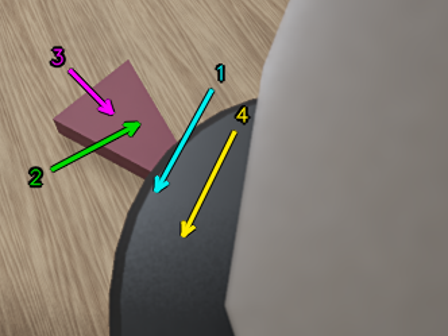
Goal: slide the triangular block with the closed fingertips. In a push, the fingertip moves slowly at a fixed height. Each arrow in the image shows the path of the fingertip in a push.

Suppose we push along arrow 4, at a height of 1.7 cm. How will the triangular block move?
It slides, and turns clockwise by about 20° (seen from above).
